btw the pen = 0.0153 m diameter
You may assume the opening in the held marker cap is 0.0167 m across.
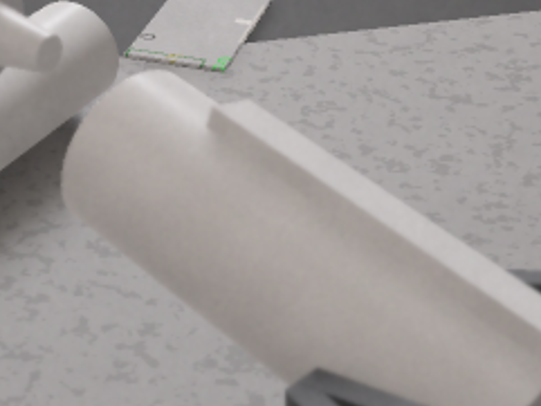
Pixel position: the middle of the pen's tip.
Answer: [49, 53]
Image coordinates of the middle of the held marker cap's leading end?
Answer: [124, 144]
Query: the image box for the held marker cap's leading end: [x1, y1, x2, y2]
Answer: [59, 68, 186, 219]
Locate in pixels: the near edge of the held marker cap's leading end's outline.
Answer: [76, 127]
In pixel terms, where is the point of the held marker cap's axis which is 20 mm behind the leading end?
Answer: [255, 241]
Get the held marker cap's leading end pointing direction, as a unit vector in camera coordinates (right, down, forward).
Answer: [-0.61, -0.42, 0.67]
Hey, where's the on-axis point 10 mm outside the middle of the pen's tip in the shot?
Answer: [118, 78]
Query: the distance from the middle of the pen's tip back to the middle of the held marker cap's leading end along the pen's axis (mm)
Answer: 11.3
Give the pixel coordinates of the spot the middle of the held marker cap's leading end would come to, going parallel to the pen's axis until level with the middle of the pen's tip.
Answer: [47, 114]
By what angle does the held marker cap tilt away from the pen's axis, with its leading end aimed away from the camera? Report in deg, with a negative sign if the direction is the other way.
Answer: 1
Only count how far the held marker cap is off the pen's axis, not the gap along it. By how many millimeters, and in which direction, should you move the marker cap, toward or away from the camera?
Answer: 3.7 mm toward the camera
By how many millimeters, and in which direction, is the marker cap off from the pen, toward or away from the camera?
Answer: 3.7 mm away from the camera
